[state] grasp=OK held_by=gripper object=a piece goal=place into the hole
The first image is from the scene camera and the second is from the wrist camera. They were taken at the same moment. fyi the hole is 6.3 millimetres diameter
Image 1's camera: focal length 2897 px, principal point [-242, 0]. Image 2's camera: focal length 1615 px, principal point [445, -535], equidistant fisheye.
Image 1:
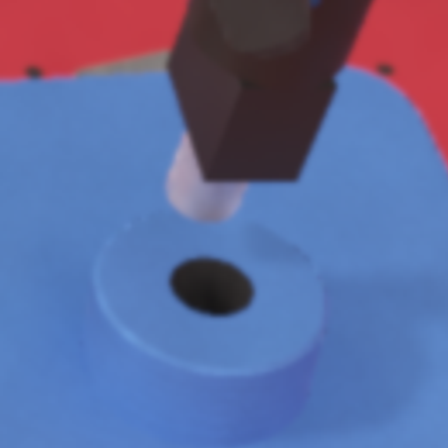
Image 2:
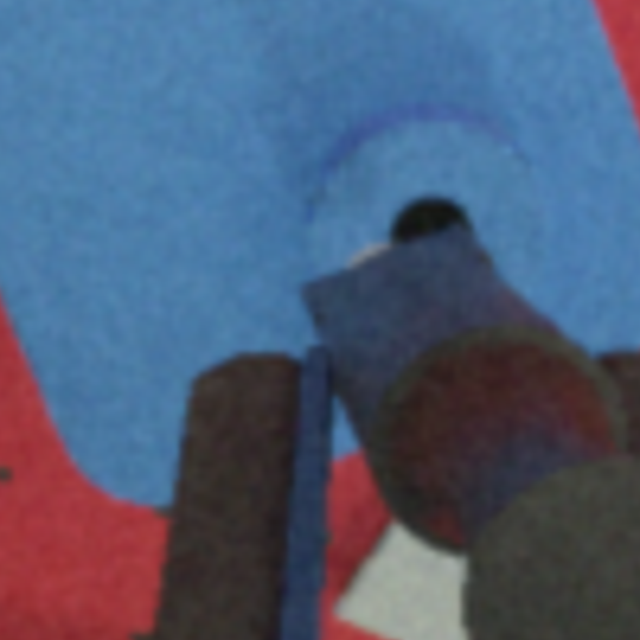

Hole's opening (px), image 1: [211, 286]
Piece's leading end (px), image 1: [201, 195]
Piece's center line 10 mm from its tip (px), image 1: [237, 104]
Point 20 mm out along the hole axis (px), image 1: [257, 80]
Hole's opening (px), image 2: [431, 235]
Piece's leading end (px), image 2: [382, 281]
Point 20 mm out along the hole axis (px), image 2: [453, 320]
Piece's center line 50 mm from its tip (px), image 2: [540, 499]
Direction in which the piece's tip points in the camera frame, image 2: [-0.16, 0.31, 0.94]
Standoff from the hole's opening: 5.3 mm
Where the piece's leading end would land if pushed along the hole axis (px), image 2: [379, 260]
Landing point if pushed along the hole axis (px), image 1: [190, 248]

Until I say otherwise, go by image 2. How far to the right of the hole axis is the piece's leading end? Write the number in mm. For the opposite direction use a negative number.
-4.0

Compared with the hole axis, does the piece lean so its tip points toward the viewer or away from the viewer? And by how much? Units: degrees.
Away, 5°

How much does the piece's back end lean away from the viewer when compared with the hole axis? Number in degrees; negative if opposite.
-5

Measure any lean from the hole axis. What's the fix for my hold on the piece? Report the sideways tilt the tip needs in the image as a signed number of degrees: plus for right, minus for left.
6°

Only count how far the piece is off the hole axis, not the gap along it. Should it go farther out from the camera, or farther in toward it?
Farther in toward the camera, 1.2 mm.
